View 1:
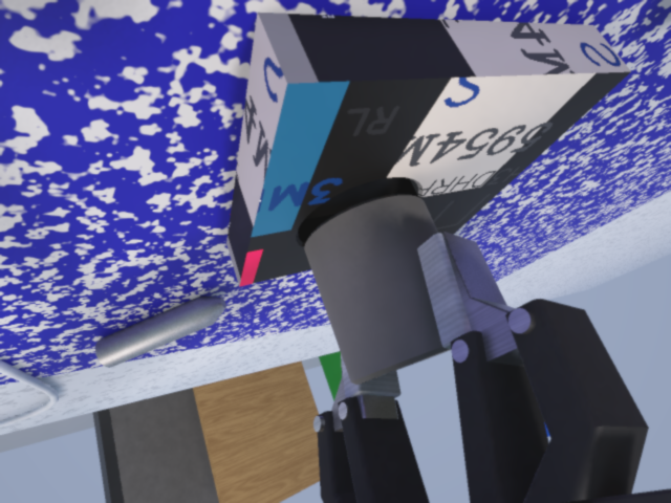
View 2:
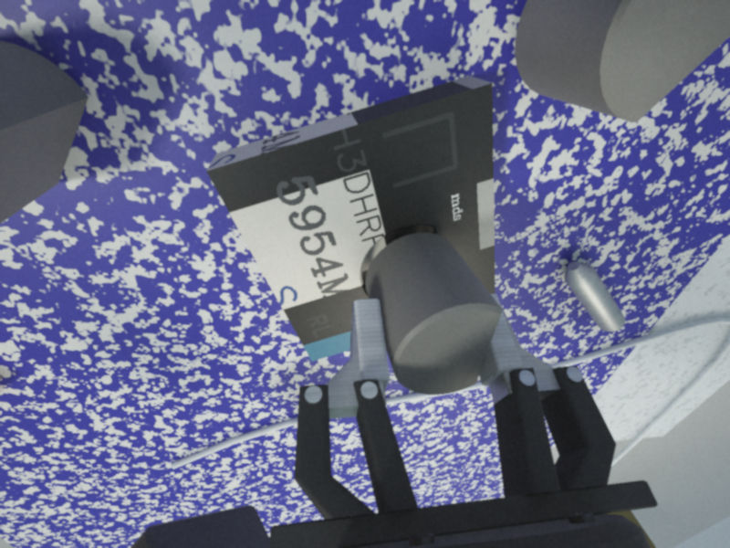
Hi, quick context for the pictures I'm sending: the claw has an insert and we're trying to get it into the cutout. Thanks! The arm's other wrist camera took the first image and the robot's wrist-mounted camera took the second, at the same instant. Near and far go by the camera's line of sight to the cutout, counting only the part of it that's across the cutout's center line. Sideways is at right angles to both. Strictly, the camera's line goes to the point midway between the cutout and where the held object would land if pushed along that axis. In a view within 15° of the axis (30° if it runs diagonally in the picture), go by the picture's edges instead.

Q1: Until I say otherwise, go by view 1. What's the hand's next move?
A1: Roll the insert 17 degrees counterclockwise, as seen from its back end. Then guide it straight in.
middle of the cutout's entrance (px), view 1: [360, 218]
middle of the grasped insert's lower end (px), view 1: [363, 226]
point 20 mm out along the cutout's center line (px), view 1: [384, 274]
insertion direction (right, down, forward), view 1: [-0.35, -0.87, 0.34]
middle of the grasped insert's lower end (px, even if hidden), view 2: [413, 275]
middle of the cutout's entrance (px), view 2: [410, 270]
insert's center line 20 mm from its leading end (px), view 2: [430, 306]
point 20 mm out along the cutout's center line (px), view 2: [425, 301]
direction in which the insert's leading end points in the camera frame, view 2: [-0.21, -0.58, 0.79]
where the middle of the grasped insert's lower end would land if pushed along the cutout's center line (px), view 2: [410, 270]
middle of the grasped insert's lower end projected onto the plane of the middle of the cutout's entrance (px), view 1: [360, 218]
